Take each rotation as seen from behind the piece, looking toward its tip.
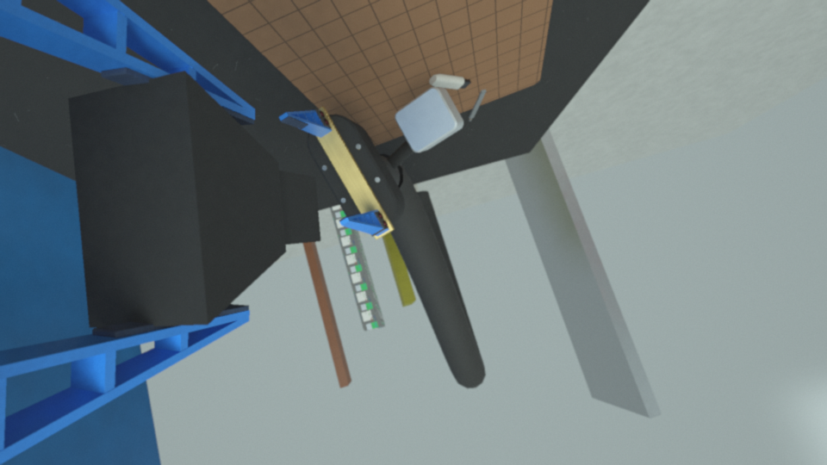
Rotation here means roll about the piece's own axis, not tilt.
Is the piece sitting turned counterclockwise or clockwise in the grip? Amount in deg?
counterclockwise, 5 deg
